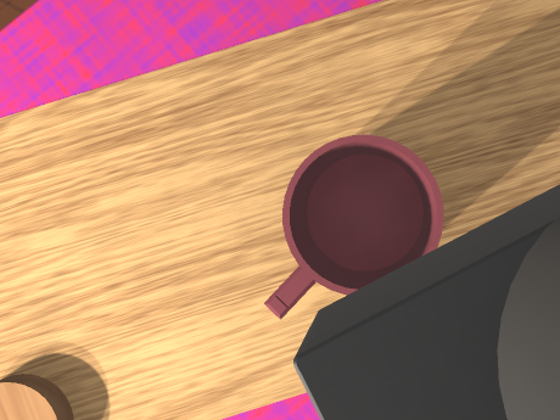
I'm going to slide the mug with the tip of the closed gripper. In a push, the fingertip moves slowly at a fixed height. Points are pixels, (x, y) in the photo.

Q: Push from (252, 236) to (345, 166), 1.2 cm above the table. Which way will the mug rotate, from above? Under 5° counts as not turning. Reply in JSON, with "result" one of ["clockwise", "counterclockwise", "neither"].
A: {"result": "clockwise"}
